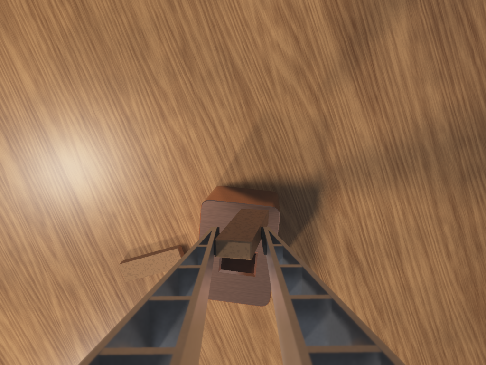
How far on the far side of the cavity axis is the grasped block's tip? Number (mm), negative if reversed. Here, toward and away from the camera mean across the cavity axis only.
-39
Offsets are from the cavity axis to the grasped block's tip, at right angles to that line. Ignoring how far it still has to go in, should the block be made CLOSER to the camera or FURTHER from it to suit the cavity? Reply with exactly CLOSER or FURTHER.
FURTHER
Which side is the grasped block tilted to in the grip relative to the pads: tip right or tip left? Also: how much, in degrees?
13.0° right
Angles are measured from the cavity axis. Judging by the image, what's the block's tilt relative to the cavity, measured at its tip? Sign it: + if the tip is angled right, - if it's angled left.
7.2°
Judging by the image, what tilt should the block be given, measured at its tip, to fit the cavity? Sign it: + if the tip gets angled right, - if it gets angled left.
-7.2°
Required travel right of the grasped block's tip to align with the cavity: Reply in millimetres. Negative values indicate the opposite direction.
-4
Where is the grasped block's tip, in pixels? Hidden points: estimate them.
[255, 215]
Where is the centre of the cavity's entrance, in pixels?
[237, 262]
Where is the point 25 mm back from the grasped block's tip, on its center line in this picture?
[246, 229]
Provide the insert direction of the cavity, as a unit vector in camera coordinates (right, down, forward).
[0.09, -0.20, 0.98]
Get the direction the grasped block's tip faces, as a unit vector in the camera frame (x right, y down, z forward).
[0.21, -0.18, 0.96]
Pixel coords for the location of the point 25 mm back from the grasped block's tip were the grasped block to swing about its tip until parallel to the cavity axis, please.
[252, 230]
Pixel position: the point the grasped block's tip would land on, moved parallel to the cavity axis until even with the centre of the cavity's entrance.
[256, 207]
